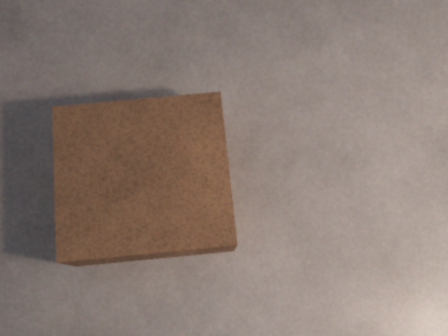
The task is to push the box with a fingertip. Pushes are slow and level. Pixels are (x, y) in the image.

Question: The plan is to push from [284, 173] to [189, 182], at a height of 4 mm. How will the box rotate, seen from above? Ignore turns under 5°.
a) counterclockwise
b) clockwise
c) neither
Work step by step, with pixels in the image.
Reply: In the image, it goes mostly left.
The center of mass is at [146, 181]. Projected to the push's height, it's at [149, 187].
The push's line passes through the center of mass.
Pushing left, through the center of mass, slides it with almost no turn.
Answer: c
